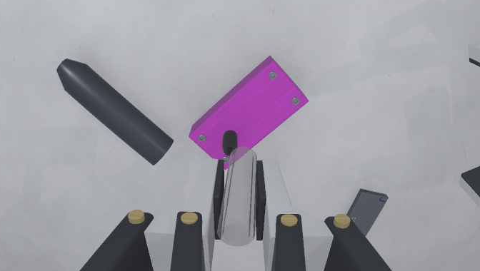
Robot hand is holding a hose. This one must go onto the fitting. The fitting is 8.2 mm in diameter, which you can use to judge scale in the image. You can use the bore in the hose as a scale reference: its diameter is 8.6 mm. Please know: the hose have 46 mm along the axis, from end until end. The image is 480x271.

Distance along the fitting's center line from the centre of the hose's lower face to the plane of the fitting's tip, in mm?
22.3 mm
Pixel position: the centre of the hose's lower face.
(243, 158)
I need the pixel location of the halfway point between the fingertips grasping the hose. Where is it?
(239, 180)
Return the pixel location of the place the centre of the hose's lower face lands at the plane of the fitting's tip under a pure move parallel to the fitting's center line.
(242, 137)
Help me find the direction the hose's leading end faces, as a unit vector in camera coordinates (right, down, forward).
[0.04, -0.52, 0.85]
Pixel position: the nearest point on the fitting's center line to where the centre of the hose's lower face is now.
(228, 172)
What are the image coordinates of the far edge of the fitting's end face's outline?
(229, 155)
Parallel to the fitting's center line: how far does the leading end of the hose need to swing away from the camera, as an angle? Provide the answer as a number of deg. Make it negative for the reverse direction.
2
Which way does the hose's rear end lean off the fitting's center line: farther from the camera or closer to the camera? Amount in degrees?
farther, 2 degrees
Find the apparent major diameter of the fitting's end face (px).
13 px
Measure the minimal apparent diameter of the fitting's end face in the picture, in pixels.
11 px
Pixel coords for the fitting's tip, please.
(229, 150)
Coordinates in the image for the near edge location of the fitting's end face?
(229, 144)
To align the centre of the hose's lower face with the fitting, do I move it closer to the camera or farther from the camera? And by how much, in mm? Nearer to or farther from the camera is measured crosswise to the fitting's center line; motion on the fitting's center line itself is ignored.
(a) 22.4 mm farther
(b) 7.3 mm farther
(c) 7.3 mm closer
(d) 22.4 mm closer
b
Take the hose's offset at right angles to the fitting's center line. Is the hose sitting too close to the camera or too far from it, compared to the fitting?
Too close
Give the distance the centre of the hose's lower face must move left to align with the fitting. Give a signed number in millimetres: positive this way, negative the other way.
6.5
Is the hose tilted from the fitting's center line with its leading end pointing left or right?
right
